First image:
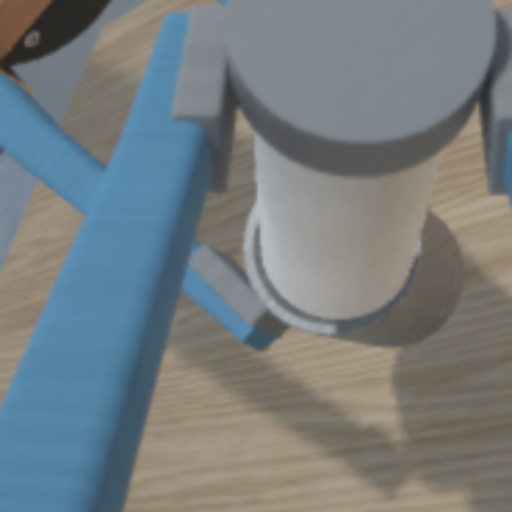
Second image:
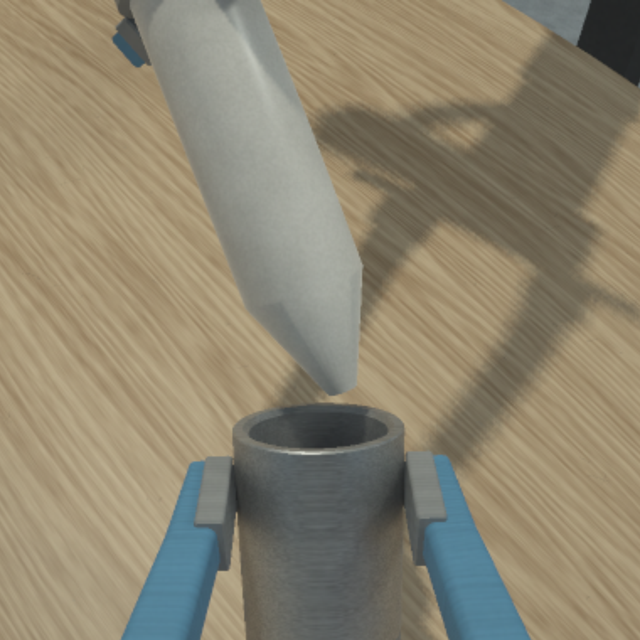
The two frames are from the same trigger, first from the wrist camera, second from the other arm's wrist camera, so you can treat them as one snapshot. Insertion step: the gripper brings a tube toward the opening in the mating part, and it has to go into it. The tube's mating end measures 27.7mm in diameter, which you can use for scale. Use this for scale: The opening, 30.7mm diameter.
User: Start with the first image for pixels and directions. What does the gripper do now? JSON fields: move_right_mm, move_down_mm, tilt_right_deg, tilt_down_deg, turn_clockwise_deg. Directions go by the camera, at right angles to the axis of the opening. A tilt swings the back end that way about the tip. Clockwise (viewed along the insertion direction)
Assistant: {"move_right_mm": -2.0, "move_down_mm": -9.3, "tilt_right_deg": -15, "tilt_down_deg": 12, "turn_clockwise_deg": 0}

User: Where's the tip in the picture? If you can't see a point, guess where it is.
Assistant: (333, 286)

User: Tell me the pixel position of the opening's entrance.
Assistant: (330, 244)

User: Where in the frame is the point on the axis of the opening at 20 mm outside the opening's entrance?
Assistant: (306, 232)

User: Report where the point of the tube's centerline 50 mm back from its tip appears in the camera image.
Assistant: (342, 197)

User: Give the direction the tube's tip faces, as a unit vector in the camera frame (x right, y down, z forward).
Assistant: [-0.07, 0.53, 0.85]

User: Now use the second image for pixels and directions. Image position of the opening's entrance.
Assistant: (318, 424)

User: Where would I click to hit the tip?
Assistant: (342, 390)

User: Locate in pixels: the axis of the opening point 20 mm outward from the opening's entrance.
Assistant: (315, 334)

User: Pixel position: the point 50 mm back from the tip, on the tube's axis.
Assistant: (263, 181)

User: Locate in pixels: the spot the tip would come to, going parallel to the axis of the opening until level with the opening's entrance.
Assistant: (343, 414)

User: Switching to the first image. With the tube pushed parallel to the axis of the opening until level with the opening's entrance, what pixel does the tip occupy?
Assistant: (340, 289)
